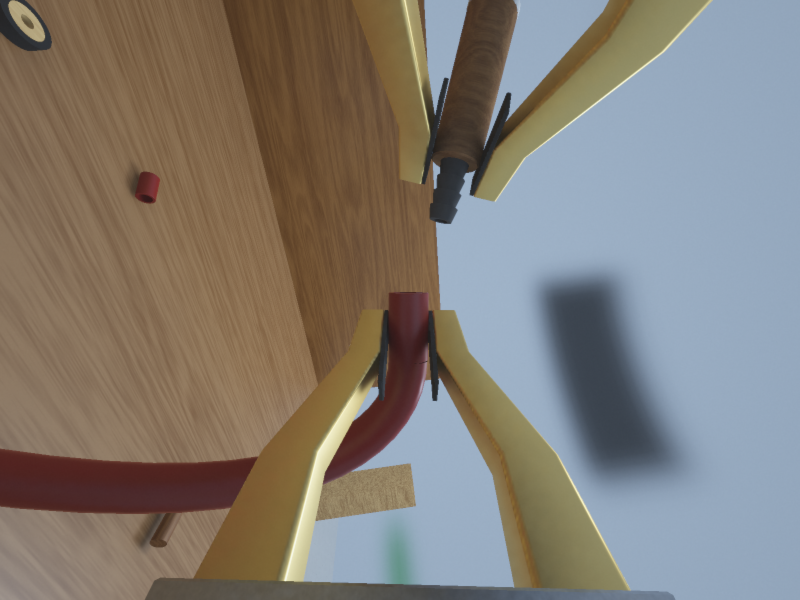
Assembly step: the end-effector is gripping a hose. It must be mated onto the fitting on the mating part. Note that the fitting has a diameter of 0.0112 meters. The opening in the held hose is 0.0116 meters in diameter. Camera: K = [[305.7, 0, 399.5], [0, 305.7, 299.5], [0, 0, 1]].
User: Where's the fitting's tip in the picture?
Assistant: (440, 220)

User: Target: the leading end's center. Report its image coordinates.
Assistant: (408, 292)

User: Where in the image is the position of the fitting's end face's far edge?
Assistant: (439, 222)

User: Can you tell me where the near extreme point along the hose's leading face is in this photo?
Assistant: (407, 293)

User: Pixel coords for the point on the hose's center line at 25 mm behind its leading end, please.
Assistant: (408, 354)

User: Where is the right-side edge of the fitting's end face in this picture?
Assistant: (451, 223)

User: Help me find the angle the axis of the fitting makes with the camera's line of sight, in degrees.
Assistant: 79 deg

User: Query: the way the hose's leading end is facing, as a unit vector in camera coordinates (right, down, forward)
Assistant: [0.00, -1.00, -0.06]

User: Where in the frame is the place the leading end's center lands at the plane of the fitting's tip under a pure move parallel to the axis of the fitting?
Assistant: (426, 217)

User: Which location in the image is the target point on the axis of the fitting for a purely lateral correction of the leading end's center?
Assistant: (421, 295)

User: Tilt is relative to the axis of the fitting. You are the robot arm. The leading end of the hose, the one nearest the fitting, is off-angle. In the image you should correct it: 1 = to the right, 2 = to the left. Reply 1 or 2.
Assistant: 1

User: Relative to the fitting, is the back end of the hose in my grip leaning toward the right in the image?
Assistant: Yes
